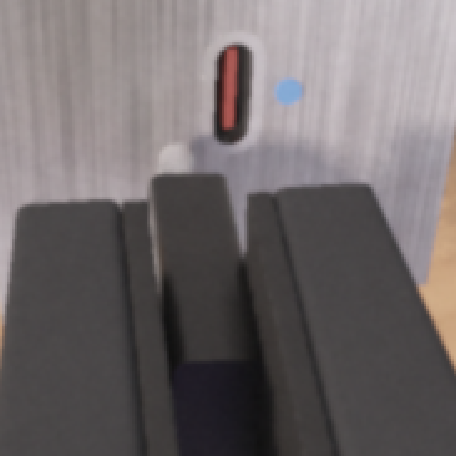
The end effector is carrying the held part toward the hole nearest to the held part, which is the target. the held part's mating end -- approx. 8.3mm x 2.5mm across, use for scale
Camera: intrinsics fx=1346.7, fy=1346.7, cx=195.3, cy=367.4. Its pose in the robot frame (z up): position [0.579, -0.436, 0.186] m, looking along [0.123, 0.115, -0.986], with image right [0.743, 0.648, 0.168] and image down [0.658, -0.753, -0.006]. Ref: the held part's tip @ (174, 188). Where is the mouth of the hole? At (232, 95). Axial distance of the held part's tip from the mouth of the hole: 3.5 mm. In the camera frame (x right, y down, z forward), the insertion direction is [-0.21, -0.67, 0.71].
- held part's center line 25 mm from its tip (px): (212, 432)
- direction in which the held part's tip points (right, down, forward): [-0.10, -0.69, 0.72]
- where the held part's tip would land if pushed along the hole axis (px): (165, 161)

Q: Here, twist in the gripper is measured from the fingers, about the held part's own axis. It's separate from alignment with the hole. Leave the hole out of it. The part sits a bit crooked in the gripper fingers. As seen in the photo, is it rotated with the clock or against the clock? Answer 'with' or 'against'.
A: with

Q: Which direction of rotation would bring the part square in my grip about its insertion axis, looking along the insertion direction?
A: Counterclockwise

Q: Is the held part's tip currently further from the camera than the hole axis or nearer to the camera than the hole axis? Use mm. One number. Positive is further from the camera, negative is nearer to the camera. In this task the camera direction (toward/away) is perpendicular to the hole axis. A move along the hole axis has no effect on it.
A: 3.4

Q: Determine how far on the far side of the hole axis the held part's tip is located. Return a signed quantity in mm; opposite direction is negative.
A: 3.4

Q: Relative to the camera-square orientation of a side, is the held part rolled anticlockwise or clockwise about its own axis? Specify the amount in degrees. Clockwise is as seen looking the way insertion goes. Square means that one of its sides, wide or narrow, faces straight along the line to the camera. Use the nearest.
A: clockwise, 9°

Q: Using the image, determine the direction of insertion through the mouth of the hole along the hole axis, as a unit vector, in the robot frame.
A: [-0.51, 0.45, -0.73]

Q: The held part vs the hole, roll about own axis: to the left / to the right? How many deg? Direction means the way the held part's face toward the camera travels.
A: right, 1°
